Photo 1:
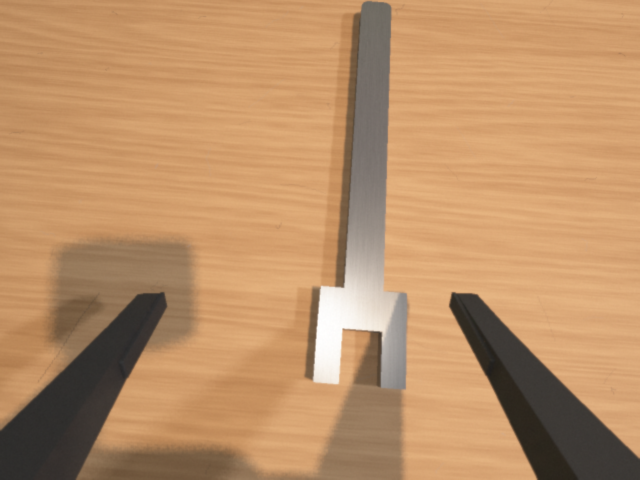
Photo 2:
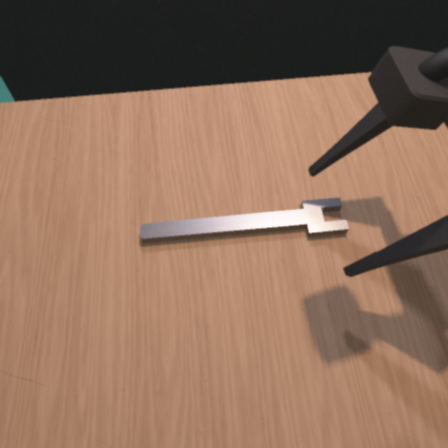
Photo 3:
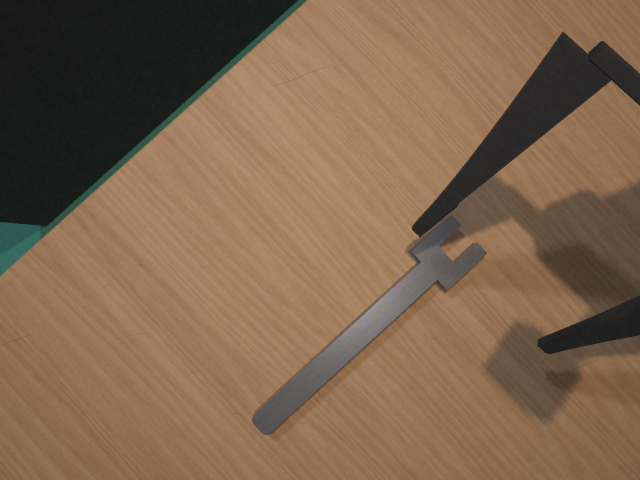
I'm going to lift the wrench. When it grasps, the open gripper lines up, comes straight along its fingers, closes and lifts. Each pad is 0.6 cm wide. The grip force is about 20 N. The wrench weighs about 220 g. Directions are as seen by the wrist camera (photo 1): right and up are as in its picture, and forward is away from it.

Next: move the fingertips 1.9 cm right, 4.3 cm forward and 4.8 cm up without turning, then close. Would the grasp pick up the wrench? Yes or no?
Yes

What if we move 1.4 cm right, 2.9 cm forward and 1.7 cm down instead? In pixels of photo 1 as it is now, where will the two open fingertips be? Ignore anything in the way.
(233, 332) and (461, 331)
